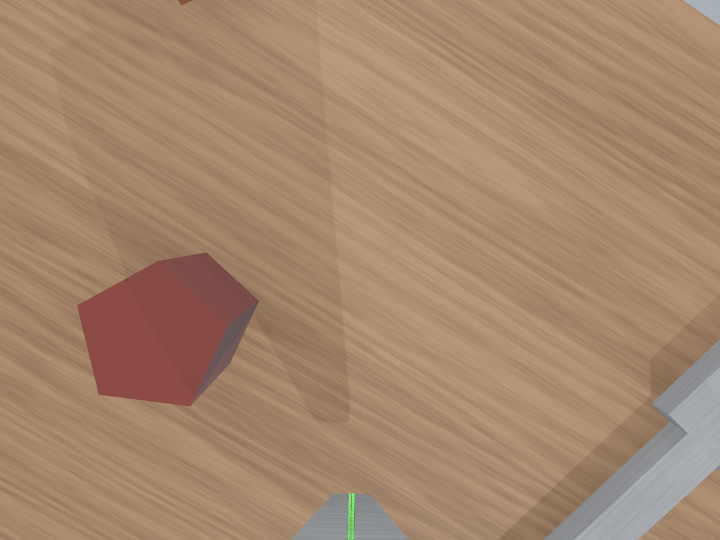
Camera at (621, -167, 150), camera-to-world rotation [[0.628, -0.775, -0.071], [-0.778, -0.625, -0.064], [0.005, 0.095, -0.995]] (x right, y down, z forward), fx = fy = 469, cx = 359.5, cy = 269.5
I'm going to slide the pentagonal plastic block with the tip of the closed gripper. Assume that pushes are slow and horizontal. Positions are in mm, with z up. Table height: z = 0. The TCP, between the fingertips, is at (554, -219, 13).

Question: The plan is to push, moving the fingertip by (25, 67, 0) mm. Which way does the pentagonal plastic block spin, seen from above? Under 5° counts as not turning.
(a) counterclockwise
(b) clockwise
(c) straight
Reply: a
